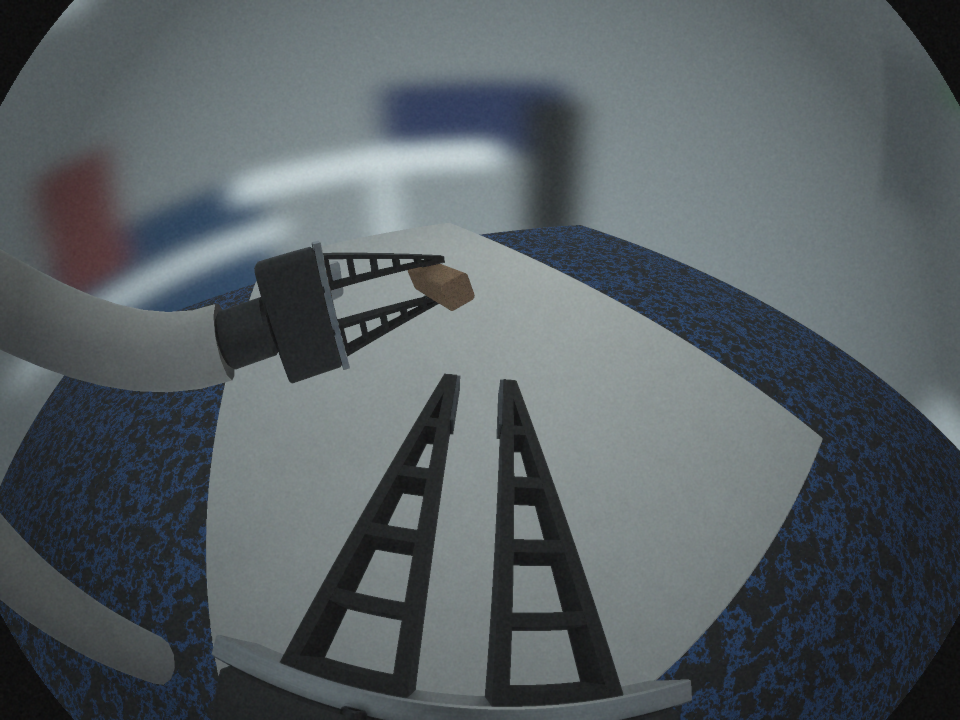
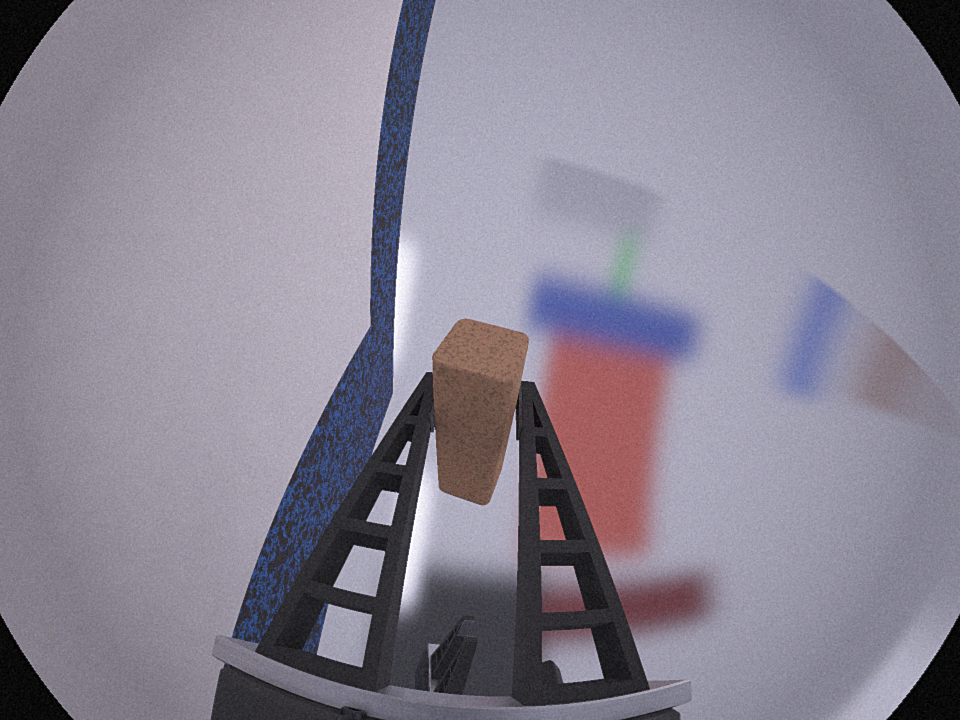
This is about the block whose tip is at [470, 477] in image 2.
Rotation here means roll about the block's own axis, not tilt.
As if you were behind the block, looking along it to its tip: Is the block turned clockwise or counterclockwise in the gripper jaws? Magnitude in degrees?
Clockwise, 15 degrees
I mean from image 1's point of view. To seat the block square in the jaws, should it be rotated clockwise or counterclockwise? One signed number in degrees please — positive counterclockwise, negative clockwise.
-15
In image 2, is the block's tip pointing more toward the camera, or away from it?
Away
